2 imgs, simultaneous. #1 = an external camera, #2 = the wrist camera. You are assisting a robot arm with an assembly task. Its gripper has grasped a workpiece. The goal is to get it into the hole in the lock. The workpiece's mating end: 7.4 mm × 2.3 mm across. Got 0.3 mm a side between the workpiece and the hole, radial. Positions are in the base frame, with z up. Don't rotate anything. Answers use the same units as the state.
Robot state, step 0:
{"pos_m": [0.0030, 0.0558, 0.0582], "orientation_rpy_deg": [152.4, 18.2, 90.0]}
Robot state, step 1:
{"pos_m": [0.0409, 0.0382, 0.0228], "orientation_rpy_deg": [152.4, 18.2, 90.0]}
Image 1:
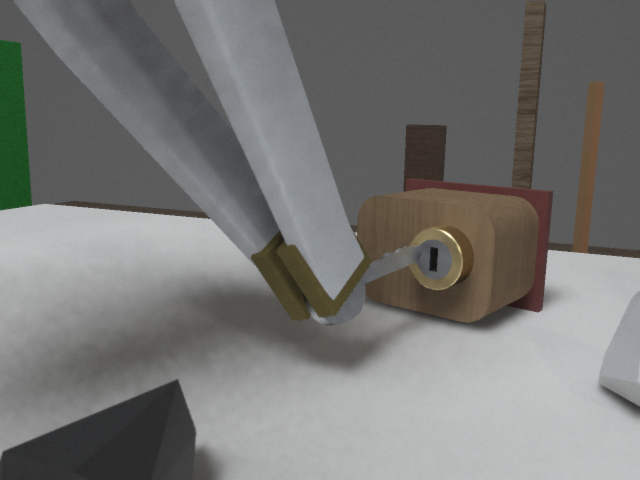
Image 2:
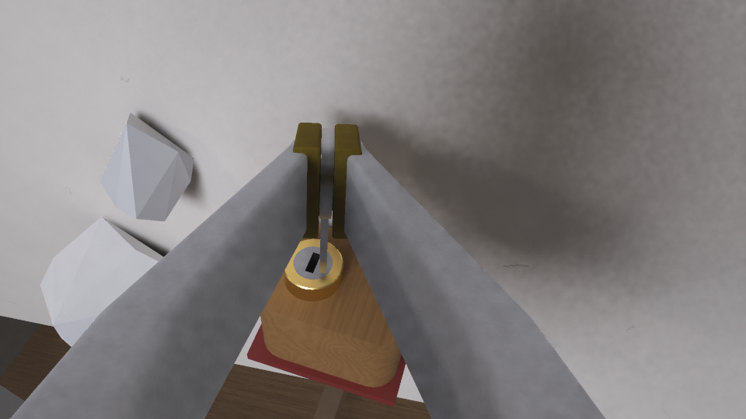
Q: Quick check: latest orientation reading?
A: [152.4, 18.2, 90.0]
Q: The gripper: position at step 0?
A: [0.0030, 0.0558, 0.0582]
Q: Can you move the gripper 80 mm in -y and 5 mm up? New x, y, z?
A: [0.0409, -0.0418, 0.0278]
